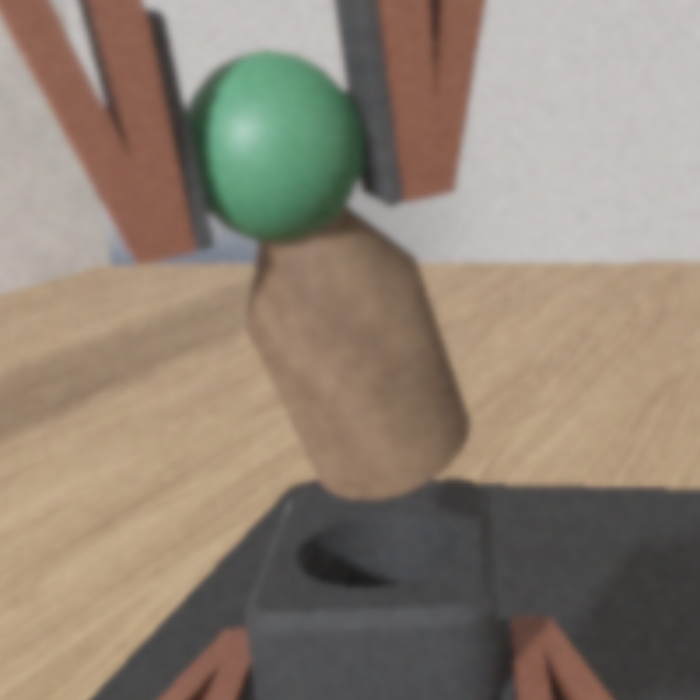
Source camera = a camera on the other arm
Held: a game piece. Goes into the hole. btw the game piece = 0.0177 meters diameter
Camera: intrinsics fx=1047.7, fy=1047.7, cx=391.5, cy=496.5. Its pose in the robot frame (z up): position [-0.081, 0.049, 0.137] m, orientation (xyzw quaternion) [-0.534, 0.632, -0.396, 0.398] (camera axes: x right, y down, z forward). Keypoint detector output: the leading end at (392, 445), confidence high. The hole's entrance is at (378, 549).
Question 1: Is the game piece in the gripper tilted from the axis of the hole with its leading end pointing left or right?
right
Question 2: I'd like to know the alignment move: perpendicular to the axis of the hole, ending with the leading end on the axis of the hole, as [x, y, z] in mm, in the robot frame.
[7.3, 2.1, 0.1]
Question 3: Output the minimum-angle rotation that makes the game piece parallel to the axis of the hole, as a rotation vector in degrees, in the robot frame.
[15, 17, 0]
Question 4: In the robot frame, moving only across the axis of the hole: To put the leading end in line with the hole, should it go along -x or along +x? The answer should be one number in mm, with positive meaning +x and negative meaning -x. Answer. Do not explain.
7.3
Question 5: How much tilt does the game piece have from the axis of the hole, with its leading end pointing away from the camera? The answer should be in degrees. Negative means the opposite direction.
18.4
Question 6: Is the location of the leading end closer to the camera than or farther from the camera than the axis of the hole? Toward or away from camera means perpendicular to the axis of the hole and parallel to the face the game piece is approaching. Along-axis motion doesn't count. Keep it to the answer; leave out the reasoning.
closer
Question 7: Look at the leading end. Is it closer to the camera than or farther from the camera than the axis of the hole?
closer
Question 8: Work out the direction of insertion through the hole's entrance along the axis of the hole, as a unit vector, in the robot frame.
[0.01, 0.00, -1.00]
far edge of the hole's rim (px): (376, 516)
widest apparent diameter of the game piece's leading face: 154 px
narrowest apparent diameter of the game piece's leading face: 92 px
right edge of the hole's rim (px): (461, 541)
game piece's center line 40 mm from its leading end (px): (249, 92)
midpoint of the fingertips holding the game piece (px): (292, 219)
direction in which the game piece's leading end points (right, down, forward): [0.30, 0.71, 0.63]
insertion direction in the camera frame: [0.08, 0.92, 0.38]
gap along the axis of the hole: 15.5 mm
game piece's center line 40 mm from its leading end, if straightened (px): (358, 44)
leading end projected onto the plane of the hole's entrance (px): (403, 573)
